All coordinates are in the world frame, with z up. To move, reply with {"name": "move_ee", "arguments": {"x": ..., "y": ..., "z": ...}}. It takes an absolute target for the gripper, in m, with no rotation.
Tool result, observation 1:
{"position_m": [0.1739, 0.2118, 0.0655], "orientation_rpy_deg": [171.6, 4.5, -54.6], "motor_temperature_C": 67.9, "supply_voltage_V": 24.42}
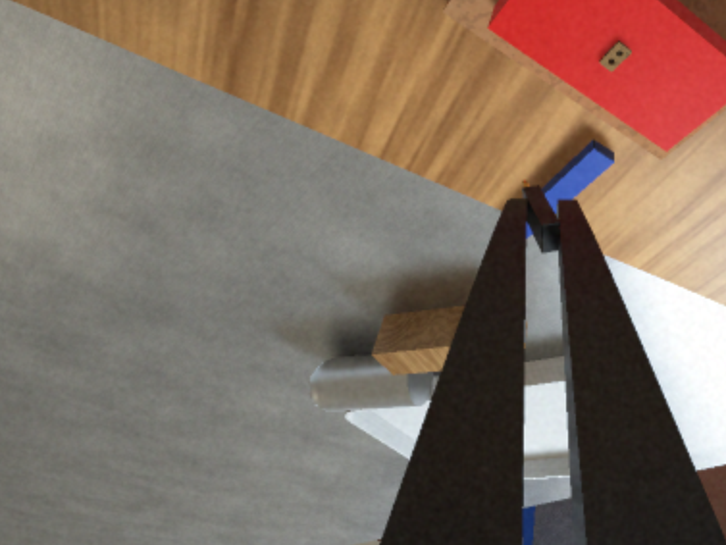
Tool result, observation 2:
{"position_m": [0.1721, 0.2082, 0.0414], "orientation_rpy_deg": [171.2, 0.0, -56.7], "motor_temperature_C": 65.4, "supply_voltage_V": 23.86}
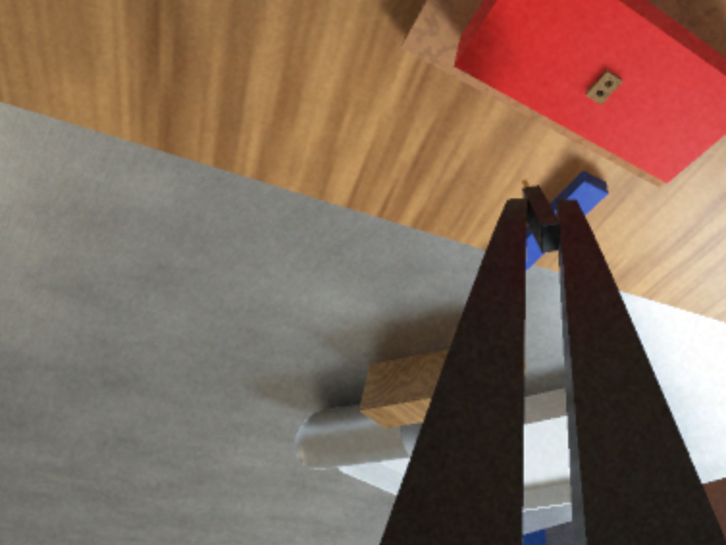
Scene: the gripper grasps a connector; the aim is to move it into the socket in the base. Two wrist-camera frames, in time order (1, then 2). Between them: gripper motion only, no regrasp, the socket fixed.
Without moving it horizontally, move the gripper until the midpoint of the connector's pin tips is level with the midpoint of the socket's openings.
{"name": "move_ee", "arguments": {"x": 0.1721, "y": 0.2082, "z": 0.0326}}

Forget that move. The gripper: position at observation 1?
[0.1739, 0.2118, 0.0655]
